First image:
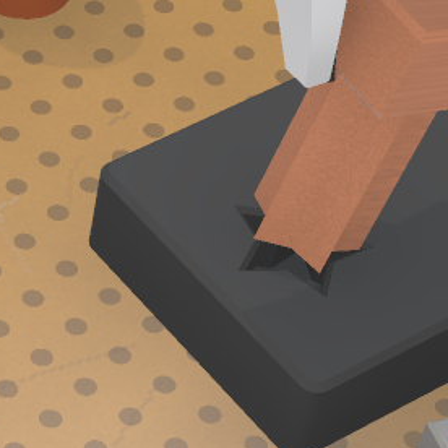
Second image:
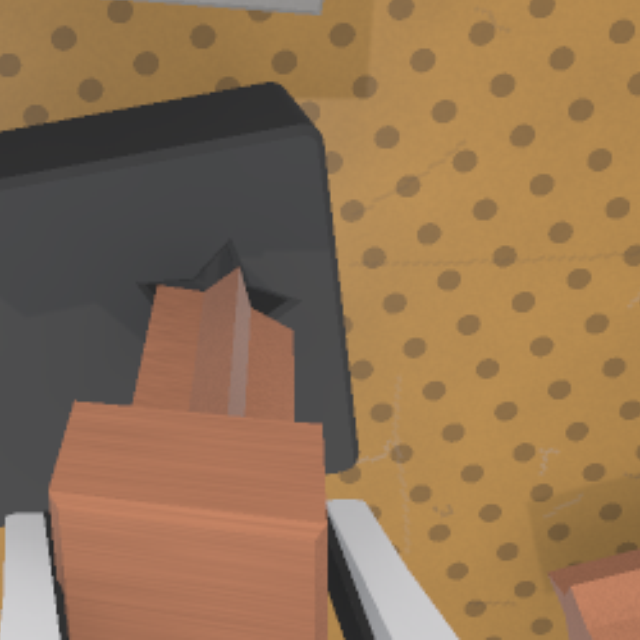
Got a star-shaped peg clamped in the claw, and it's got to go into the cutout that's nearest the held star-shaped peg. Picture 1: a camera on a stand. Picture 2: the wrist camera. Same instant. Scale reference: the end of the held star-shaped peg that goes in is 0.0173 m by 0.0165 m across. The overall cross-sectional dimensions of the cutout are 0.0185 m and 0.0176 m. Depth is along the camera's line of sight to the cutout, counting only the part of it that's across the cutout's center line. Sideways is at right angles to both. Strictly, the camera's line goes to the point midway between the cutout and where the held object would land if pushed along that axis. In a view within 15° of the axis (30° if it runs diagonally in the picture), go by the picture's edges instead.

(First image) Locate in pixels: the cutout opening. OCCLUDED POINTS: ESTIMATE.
(298, 241)
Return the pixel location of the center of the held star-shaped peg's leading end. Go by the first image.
(300, 231)
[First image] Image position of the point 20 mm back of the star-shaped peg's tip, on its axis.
(358, 124)
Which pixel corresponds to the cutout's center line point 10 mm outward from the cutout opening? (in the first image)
(311, 193)
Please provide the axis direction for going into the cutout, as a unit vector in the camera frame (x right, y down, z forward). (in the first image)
[-0.02, 0.60, 0.80]
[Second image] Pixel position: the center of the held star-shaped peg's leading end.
(218, 325)
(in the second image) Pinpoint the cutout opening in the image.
(214, 316)
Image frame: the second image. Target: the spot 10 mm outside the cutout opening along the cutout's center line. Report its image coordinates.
(232, 362)
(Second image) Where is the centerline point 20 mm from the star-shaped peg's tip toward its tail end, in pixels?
(207, 430)
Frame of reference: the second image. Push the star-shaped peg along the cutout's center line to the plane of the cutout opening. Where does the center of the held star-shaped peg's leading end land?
(214, 316)
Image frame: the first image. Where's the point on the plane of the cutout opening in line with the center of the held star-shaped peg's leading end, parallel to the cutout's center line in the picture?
(298, 241)
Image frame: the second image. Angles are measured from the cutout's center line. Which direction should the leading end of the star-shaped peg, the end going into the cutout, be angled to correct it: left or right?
left
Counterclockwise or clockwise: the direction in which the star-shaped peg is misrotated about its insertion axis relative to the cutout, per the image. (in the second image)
clockwise
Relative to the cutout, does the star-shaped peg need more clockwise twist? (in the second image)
No.
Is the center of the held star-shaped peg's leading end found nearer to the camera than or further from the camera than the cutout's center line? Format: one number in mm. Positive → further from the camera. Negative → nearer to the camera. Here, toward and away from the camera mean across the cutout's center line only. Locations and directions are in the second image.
0.0
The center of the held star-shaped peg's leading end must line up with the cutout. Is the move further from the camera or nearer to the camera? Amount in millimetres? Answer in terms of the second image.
0.0 mm
